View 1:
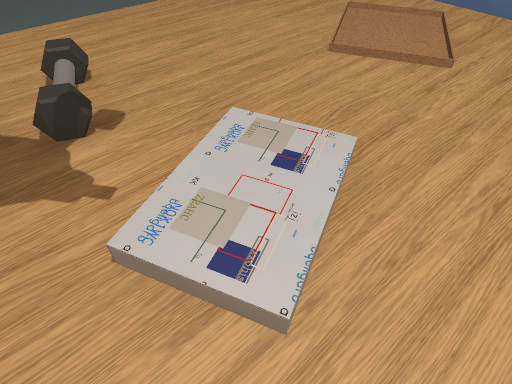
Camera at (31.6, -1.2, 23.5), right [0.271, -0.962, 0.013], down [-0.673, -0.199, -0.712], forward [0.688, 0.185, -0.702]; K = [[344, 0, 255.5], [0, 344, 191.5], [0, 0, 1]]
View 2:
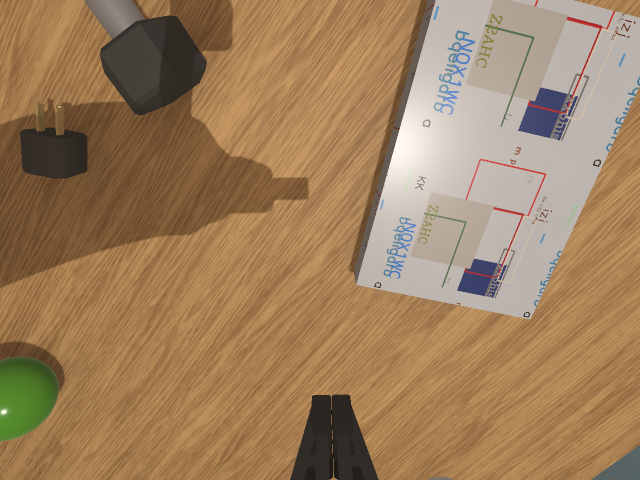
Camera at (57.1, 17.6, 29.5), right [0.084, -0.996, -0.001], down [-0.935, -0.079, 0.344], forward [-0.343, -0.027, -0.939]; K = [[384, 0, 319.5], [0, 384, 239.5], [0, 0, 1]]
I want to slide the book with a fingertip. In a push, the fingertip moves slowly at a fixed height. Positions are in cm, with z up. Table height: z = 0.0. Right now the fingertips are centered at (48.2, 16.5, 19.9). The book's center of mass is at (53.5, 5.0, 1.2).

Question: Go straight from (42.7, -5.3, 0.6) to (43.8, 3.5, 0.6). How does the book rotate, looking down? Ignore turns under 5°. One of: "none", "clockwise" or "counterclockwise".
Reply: clockwise
